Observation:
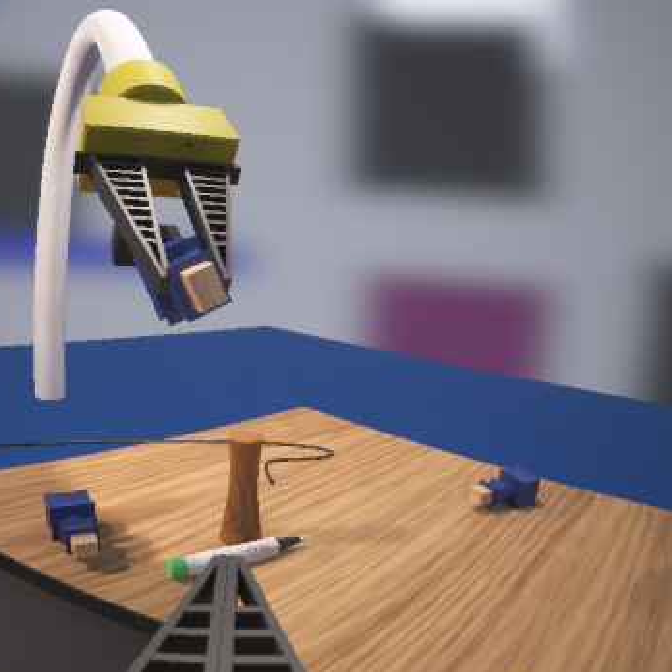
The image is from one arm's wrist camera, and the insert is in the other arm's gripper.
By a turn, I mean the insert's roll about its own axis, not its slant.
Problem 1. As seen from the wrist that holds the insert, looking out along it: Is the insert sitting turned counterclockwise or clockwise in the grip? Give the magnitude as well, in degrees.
clockwise, 27 degrees
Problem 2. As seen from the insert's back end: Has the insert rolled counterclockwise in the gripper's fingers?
no
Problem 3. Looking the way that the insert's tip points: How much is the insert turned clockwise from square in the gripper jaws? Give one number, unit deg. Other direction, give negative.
27
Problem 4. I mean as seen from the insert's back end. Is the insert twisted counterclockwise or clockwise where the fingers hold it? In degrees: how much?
clockwise, 27 degrees
